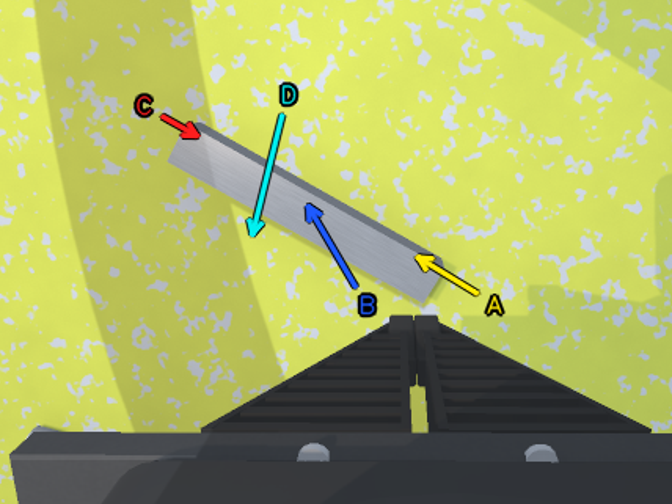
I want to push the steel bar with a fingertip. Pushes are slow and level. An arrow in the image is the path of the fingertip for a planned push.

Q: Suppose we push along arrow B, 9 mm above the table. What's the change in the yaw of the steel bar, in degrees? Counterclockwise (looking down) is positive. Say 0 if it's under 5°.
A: 17
